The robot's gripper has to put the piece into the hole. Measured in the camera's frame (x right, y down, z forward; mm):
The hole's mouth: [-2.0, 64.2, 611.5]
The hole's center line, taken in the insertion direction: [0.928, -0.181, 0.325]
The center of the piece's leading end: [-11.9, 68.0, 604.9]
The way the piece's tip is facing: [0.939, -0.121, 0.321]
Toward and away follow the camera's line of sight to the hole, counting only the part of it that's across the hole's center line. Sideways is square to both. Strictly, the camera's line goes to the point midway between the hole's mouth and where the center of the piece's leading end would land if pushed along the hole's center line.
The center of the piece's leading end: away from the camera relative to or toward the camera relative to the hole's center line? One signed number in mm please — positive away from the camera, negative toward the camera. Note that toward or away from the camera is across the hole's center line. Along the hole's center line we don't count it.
-2.6
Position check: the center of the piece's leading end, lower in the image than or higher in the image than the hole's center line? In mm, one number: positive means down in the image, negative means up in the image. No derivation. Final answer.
+2.1
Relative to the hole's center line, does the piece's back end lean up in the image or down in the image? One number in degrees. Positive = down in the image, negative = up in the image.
-3
